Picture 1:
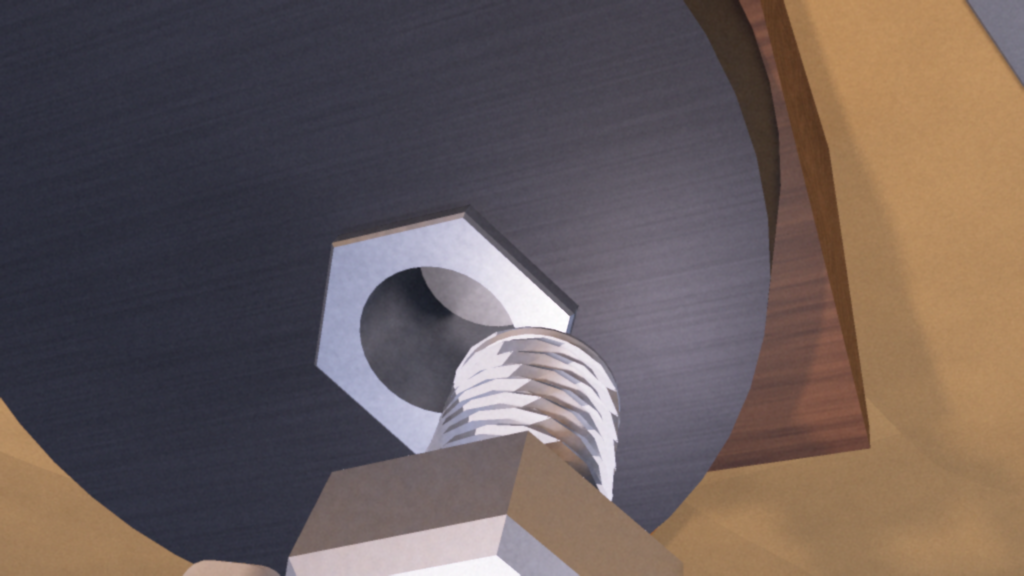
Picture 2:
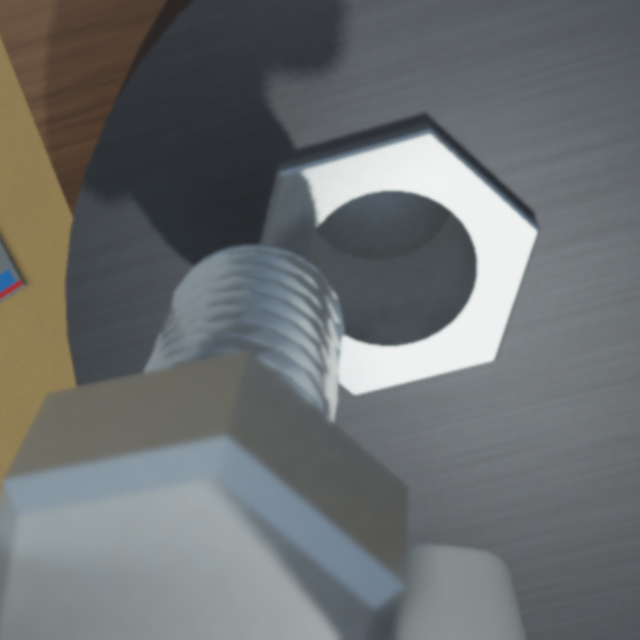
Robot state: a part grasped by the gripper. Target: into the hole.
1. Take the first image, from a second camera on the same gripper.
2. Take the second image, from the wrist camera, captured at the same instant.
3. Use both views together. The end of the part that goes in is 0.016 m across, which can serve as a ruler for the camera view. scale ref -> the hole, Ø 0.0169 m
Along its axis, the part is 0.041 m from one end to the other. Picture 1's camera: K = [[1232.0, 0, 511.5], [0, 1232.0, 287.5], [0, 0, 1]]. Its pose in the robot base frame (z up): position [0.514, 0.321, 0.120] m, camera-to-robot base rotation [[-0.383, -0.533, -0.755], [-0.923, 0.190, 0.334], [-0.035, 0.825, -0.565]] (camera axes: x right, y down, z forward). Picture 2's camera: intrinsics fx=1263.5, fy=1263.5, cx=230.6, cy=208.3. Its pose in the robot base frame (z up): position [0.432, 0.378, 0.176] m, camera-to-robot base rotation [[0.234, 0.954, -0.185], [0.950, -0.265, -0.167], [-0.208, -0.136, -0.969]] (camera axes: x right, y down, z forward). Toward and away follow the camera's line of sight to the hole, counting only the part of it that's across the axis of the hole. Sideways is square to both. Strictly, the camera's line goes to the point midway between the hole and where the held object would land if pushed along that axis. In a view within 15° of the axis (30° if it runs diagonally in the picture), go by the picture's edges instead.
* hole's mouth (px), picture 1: (438, 342)
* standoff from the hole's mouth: 9.7 mm
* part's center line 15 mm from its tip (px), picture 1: (514, 488)
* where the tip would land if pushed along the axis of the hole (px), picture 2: (261, 272)

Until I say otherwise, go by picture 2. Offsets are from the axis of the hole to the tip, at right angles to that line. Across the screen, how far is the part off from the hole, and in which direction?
12.5 mm to the left

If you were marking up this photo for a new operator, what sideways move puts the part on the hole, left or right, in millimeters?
Right, 12.5 mm
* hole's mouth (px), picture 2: (390, 270)
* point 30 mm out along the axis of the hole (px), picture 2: (415, 443)
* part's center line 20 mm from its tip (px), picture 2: (225, 446)

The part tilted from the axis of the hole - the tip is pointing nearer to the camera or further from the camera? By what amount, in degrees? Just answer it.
1° nearer

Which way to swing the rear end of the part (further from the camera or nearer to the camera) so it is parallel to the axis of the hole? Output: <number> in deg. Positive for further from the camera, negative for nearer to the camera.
-1
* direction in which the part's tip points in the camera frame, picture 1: [0.14, -0.41, 0.90]
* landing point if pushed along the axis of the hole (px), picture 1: (558, 350)
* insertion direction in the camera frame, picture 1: [0.23, -0.42, 0.88]

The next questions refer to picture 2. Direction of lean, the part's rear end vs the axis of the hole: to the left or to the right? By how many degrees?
5° left

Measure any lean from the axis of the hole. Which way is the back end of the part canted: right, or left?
It's canted left.
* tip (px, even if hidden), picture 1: (537, 398)
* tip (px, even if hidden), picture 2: (258, 319)

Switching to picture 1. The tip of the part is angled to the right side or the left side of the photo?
It is angled to the left side.

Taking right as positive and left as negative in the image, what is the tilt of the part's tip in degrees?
-4°
